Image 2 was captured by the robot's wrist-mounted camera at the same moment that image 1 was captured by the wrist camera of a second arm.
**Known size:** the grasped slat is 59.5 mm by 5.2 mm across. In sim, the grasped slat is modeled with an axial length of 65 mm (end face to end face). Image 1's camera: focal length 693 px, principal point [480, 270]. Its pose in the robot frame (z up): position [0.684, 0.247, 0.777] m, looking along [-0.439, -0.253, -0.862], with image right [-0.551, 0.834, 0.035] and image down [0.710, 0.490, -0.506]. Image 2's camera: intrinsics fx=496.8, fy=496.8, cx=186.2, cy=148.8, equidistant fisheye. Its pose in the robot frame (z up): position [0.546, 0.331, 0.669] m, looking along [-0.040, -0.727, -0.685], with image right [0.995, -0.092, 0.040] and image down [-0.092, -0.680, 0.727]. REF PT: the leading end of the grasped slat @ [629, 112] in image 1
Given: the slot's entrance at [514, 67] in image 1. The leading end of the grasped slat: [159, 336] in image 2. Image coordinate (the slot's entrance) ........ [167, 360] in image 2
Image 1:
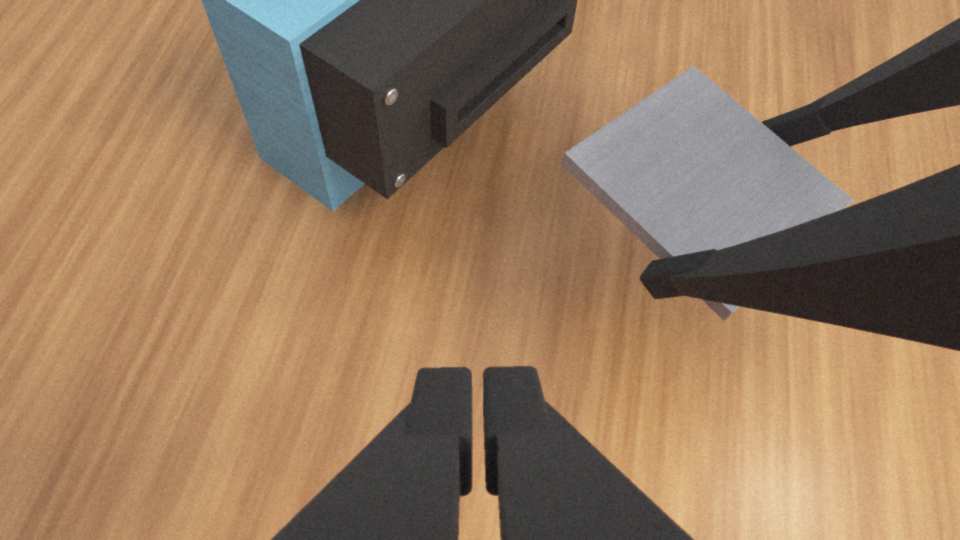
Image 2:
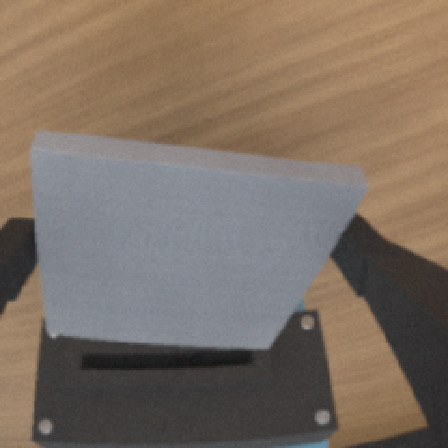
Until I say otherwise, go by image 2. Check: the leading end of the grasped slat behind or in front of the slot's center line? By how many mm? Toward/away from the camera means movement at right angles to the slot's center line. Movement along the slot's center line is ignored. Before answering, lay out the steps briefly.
Image 2: leading end at [159, 336], slot at [167, 360]
Image 1: leading end at [629, 112], slot at [514, 67]
Let g be the gap along the axis, d the offset away from image 2's camera, and s the offset to the right in image 2
s ≈ -1.3 mm
In image 2 it looks 6.7 mm out along the axis: 0.33 g + 0.94 d + 0.01 s = 6.7
In image 1 it looks 37.7 mm out along the axis: 0.92 g + 0.32 d - 0.23 s = 37.7
Solving: g = 43.5 mm, d = -8.1 mm
Answer: 8.1 mm in front
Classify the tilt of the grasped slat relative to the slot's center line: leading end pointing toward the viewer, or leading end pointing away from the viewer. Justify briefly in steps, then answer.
Leading end at [159, 336]
50 mm back along its center line: [193, 215]
If it were straight, that would be at [146, 233]
The difference has a component of 16.3 px away from the viewer
At about 4.44 px/mm, that's 16.3 / 4.44 = 3.7 mm
Its tail end leans asin(3.7 / 50) = 4° that way, so its leading end points toward the viewer
Answer: toward
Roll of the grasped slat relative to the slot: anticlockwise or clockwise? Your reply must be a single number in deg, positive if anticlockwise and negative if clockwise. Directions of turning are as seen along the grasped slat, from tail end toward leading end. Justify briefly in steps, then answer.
Across its leading end, its midline runs from [48, 325] to [266, 341]
Matched to the slot, that would run from [47, 327] to [266, 338]
So it's rolled about 2° clockwise
Answer: -2
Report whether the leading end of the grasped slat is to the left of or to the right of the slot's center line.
left
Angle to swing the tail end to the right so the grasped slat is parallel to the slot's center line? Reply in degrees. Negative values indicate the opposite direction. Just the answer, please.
-11
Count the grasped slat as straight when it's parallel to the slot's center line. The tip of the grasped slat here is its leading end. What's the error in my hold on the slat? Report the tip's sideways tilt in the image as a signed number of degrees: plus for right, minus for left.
-11°
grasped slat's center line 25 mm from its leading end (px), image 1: [689, 165]
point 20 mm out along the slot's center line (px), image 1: [563, 95]
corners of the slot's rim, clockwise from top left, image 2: [82, 352], [252, 347], [254, 363], [81, 368]
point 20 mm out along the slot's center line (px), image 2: [164, 340]
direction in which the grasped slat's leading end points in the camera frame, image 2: [-0.17, 0.74, 0.65]
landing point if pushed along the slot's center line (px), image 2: [166, 381]
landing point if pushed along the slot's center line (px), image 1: [517, 48]
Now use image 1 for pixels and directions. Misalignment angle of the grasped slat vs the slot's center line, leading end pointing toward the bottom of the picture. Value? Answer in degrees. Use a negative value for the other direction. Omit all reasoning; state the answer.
-11
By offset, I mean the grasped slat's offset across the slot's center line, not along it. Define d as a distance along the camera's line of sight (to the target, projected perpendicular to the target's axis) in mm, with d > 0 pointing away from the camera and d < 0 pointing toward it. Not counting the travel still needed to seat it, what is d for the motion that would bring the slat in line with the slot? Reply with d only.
5.6
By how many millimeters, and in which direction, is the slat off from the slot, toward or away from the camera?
5.6 mm toward the camera
